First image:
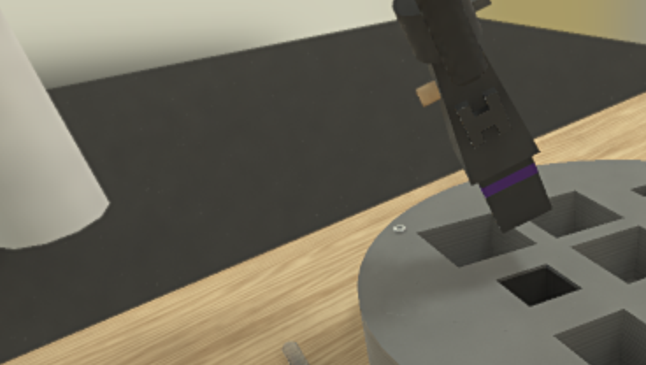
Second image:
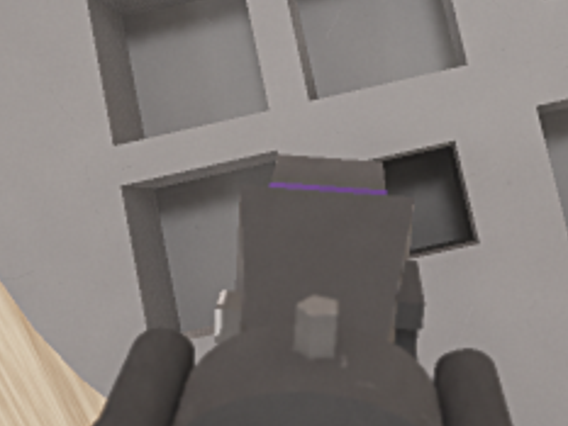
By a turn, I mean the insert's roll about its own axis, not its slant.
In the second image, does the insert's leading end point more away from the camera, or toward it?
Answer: Away
